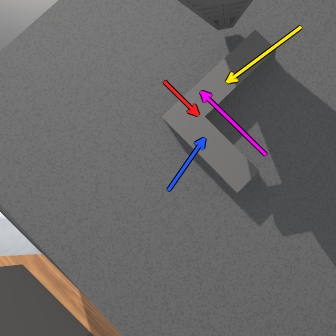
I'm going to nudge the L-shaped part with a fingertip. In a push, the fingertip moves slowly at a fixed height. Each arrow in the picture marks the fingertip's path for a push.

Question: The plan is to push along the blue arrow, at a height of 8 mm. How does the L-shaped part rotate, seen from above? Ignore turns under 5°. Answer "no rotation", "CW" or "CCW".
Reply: no rotation
